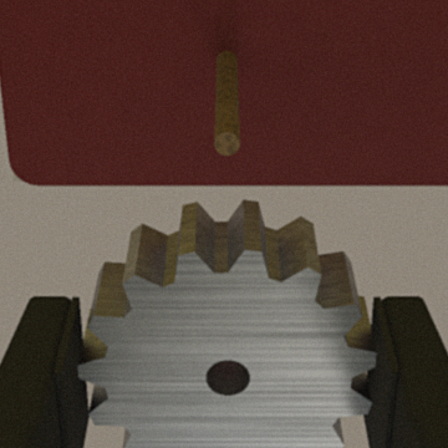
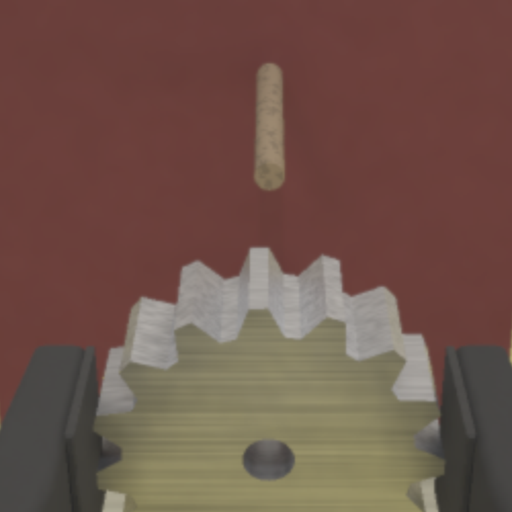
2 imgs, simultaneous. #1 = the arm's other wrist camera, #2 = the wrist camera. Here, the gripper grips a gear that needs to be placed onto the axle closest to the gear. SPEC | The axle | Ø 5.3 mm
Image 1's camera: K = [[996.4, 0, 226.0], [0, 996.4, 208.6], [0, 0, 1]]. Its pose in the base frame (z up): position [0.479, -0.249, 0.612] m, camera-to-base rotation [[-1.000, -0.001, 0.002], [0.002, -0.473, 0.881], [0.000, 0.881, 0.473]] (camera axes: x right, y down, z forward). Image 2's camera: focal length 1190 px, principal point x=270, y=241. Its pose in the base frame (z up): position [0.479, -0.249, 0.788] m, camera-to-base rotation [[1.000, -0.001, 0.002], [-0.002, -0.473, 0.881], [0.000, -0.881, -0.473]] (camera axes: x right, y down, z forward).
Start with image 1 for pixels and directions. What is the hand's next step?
It's lined up and straight, so push it straight on.
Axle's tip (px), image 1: x=227, y=144
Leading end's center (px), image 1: x=227, y=320
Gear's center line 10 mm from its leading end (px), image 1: x=227, y=360
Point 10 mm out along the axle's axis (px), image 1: x=227, y=164
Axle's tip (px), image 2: x=269, y=176
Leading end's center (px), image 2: x=268, y=390
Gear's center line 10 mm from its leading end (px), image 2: x=268, y=439
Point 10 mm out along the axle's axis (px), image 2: x=269, y=201
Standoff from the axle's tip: 65 mm
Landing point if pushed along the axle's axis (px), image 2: x=269, y=176
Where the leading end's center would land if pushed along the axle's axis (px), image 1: x=227, y=143
